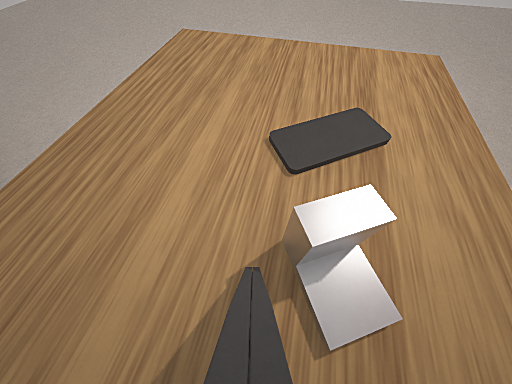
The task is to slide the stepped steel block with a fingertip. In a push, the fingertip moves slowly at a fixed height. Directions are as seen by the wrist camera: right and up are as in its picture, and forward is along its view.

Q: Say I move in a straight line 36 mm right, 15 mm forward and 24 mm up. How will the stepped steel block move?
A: It slides, and turns clockwise by about 15° (seen from above).

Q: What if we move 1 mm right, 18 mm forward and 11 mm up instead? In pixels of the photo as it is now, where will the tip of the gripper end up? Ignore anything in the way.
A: [253, 255]

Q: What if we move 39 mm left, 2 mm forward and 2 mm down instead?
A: [199, 279]

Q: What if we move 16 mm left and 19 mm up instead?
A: [230, 253]

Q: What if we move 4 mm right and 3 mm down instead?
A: [258, 282]

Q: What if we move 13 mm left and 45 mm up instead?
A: [235, 217]
